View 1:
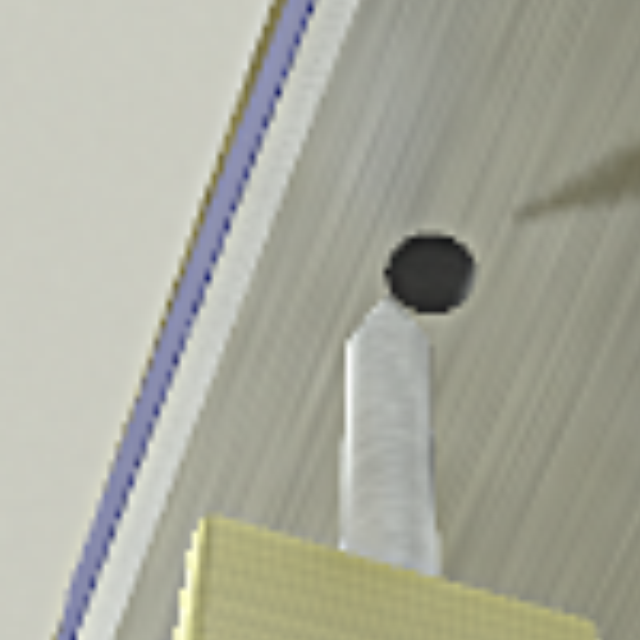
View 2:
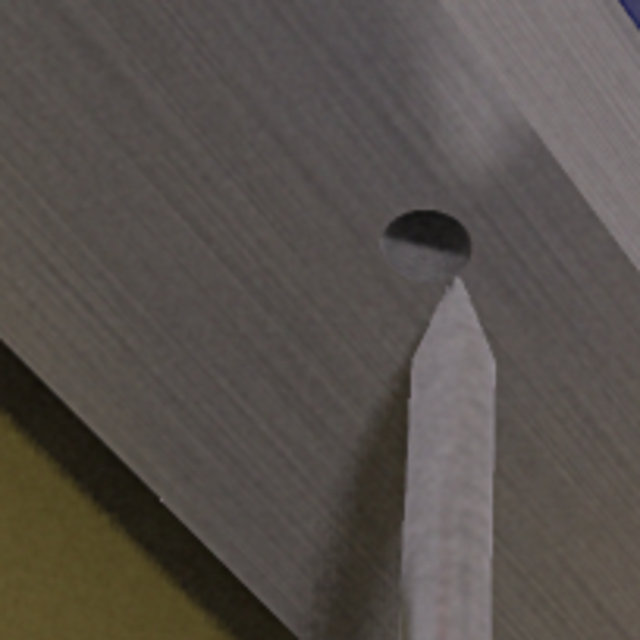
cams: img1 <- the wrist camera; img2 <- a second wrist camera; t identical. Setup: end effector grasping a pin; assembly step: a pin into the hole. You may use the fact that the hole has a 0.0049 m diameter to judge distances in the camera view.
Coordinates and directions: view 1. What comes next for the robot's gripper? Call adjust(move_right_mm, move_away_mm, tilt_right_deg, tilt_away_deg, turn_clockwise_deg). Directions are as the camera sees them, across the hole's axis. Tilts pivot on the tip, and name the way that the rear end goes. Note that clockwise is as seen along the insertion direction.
adjust(2.1, 0.7, -1, 3, 0)
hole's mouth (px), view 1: [431, 274]
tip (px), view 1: [389, 301]
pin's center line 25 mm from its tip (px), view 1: [388, 538]
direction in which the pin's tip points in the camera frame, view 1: [-0.02, -0.41, 0.91]
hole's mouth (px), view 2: [426, 246]
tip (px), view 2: [456, 282]
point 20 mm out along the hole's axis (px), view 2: [399, 503]
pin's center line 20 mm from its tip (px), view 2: [446, 569]
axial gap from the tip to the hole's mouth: 4.6 mm
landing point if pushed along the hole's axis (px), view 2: [461, 228]
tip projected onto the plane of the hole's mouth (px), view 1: [391, 261]
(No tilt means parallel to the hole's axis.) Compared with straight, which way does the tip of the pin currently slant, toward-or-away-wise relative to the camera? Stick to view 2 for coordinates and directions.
Toward the camera
